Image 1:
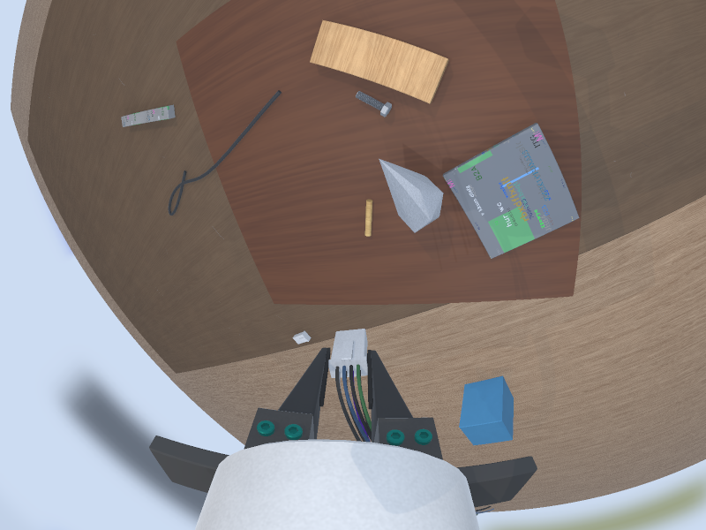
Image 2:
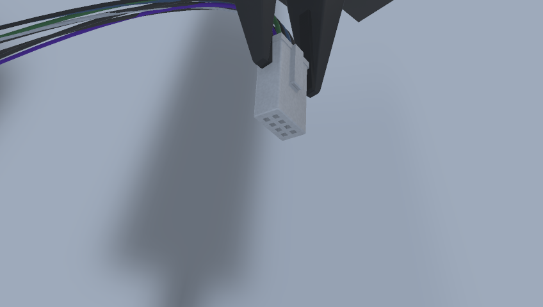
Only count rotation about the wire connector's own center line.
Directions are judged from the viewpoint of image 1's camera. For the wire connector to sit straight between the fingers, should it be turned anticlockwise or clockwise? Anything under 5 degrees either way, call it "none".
Clockwise
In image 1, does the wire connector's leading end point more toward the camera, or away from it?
Away
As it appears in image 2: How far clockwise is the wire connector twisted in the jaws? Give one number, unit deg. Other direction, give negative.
12
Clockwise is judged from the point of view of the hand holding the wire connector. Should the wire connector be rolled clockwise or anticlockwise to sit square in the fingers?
Clockwise
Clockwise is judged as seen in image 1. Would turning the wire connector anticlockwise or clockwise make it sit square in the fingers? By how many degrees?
Clockwise, 12 degrees
